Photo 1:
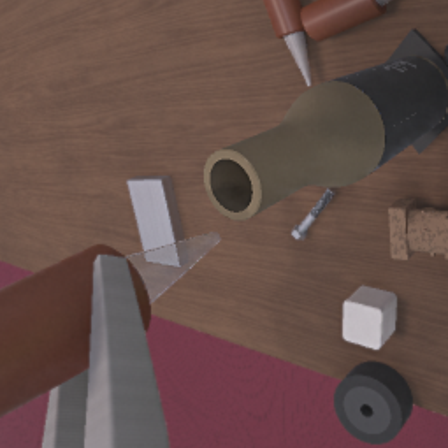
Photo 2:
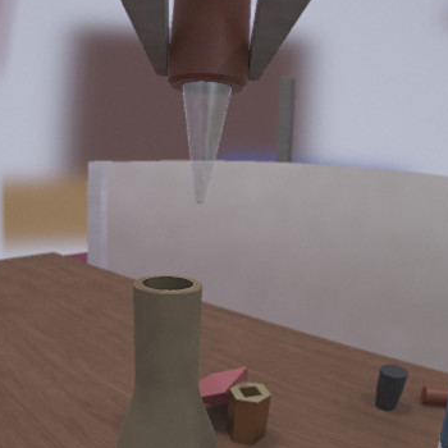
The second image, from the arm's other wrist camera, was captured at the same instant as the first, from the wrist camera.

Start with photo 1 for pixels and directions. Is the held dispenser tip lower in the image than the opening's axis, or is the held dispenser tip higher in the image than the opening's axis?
Lower
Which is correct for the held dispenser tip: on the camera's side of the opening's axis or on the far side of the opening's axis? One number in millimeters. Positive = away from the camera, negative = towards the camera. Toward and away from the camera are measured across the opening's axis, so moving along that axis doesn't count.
-10.5
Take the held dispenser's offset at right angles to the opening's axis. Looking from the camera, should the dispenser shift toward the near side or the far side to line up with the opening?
Far side
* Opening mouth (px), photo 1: (230, 185)
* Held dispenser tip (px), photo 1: (216, 236)
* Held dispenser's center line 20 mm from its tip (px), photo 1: (145, 276)
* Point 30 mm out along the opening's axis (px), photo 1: (142, 228)
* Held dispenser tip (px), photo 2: (200, 202)
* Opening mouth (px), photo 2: (167, 282)
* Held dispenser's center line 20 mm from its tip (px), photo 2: (205, 113)
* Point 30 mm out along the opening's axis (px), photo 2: (172, 166)
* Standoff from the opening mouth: 22.0 mm
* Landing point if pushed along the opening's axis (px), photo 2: (196, 296)
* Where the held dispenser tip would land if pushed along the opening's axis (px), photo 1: (275, 202)
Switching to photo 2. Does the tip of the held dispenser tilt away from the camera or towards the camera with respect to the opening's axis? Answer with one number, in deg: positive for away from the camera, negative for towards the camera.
0
